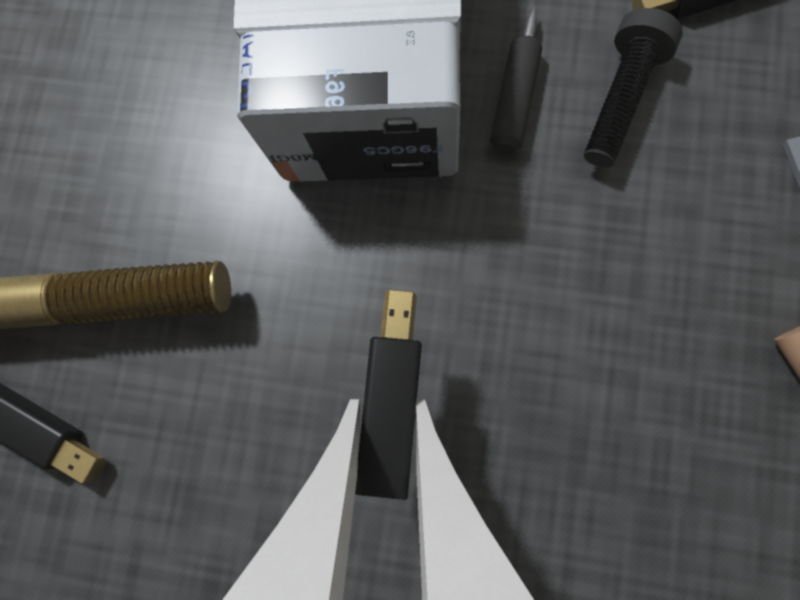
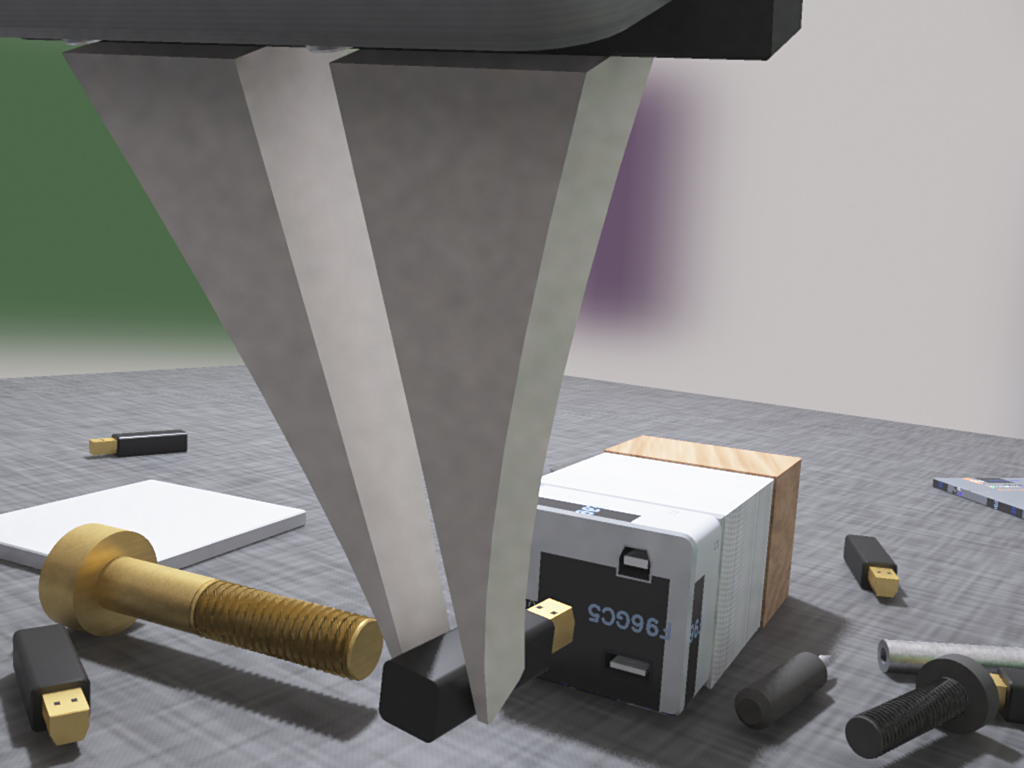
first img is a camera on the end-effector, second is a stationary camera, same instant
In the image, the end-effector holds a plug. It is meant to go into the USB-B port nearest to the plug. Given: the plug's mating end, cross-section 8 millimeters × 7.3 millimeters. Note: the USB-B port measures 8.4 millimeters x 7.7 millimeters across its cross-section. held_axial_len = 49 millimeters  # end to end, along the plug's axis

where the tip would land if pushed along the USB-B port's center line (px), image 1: (400, 126)
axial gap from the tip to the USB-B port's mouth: 45 mm
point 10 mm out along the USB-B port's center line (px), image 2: (620, 573)

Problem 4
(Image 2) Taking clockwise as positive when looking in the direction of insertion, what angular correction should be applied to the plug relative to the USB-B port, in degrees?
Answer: -5°

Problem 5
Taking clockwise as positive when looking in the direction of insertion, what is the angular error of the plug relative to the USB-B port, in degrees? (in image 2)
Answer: 5°
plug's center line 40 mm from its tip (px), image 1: (385, 456)
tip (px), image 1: (401, 293)
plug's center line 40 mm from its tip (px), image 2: (440, 683)
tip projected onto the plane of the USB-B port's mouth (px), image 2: (634, 565)
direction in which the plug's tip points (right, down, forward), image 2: [0.56, -0.08, 0.82]
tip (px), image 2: (558, 618)

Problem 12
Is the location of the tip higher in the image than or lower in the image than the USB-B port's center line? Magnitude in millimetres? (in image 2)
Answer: lower, 1 mm

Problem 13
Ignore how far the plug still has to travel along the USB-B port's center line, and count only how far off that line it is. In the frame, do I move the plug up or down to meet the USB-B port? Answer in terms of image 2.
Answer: up
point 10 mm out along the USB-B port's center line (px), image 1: (400, 161)
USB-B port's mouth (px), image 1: (400, 125)

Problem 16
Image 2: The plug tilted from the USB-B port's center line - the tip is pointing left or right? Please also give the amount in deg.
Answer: right, 6°
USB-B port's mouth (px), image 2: (634, 563)
